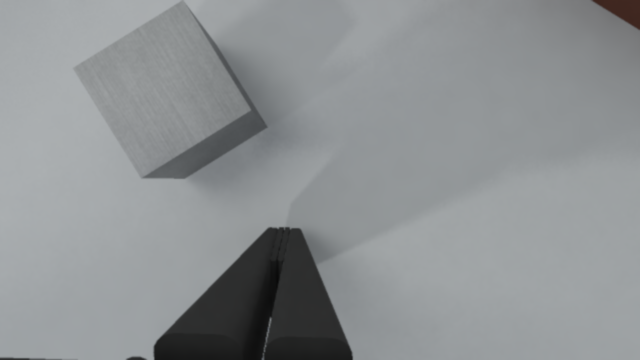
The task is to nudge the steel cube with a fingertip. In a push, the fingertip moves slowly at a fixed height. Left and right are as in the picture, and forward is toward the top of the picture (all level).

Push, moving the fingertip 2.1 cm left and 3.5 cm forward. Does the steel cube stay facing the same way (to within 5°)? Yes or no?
Yes

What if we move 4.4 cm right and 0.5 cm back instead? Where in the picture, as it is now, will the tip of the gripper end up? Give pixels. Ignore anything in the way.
(425, 269)
